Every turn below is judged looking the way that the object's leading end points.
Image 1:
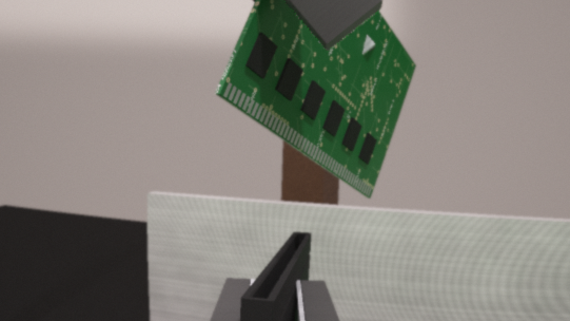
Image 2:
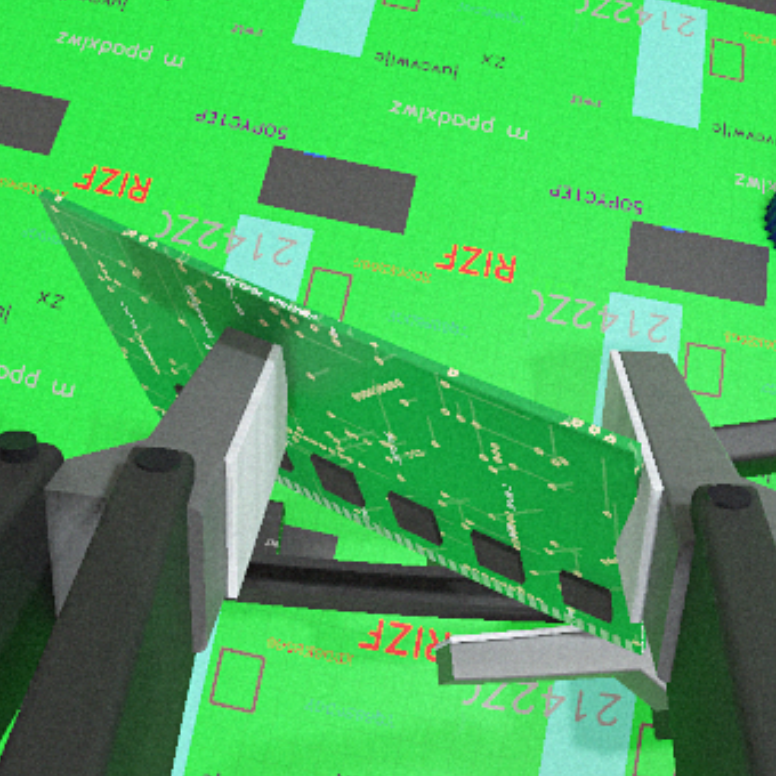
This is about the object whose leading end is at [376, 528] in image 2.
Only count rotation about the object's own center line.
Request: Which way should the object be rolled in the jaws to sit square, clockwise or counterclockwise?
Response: Counterclockwise
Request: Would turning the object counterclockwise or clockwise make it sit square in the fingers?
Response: Counterclockwise
